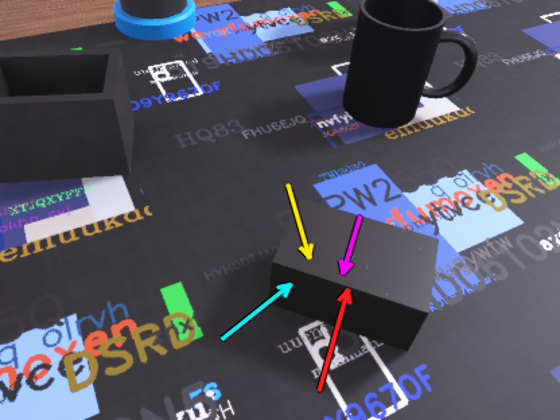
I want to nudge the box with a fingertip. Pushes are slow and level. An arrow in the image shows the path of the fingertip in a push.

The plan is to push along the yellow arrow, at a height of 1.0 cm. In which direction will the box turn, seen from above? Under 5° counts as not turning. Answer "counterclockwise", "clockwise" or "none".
counterclockwise
